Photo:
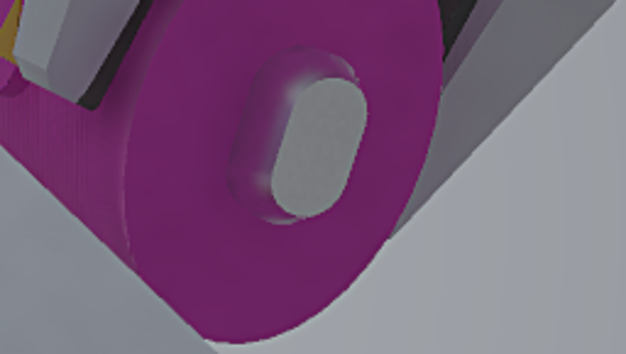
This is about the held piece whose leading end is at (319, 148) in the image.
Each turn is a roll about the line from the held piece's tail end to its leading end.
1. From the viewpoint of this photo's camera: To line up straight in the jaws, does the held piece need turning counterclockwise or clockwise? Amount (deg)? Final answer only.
clockwise, 13°
